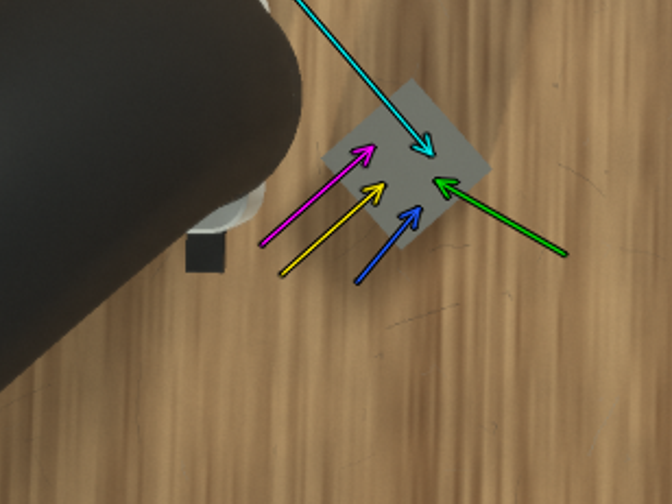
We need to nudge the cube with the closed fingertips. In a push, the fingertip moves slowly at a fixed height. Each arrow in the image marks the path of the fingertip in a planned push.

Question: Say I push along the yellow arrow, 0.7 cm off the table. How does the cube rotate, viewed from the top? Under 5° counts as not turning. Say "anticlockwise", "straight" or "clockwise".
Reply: straight
